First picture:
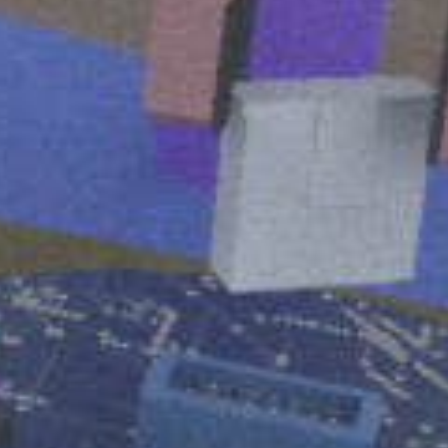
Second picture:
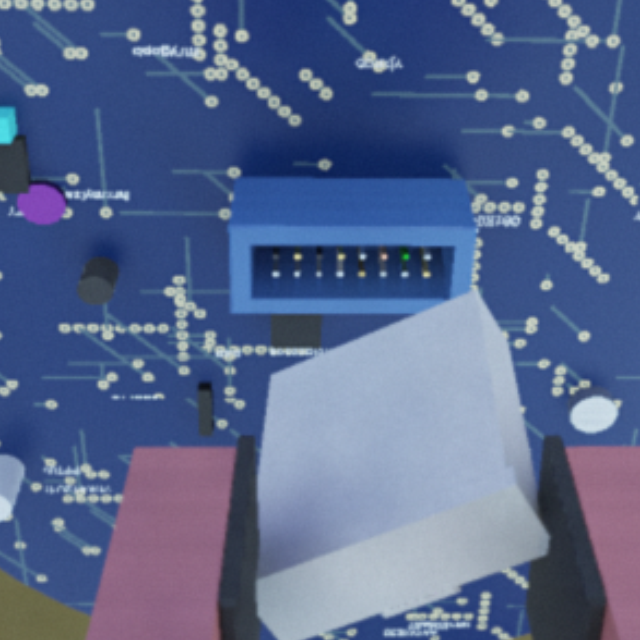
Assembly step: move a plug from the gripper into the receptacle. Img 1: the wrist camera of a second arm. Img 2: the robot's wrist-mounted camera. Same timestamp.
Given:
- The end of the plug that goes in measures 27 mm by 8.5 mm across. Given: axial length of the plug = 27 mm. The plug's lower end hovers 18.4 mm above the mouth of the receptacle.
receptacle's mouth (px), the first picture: (264, 392)
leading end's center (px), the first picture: (310, 275)
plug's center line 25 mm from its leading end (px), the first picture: (330, 105)
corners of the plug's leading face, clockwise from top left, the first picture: (209, 269), (385, 258), (411, 281), (230, 293)
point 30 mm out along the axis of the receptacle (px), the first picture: (295, 202)
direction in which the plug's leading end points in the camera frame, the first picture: [-0.05, 0.92, 0.39]
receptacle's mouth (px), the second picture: (351, 272)
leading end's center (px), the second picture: (387, 357)
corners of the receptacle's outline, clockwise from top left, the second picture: (249, 244), (455, 245), (450, 299), (250, 299)
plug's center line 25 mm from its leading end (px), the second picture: (393, 546)
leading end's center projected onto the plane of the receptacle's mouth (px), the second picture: (378, 258)
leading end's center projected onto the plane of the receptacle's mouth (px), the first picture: (291, 389)
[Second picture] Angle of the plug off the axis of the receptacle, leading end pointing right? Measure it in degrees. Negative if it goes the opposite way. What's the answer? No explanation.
2.8
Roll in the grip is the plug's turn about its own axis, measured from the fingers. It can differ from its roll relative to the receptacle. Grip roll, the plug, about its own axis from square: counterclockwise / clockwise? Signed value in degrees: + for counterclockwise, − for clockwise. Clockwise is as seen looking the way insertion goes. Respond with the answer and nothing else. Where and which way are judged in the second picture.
29.0
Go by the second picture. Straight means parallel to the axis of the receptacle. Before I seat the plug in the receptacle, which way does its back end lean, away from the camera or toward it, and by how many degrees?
Toward the camera, by 1.9 degrees.
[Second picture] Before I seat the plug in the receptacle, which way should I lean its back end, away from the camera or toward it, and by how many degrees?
Away from the camera, by 1.9 degrees.
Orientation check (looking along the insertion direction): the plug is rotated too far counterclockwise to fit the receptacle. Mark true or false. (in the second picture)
True
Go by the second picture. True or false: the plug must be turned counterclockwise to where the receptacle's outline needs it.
False
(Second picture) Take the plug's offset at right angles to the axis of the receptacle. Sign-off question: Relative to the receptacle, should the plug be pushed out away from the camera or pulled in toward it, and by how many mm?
Out away from the camera, 2.2 mm
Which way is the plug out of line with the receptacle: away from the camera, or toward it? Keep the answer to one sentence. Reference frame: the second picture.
It is out of line toward the camera.
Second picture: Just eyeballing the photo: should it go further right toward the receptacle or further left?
It should go further left.
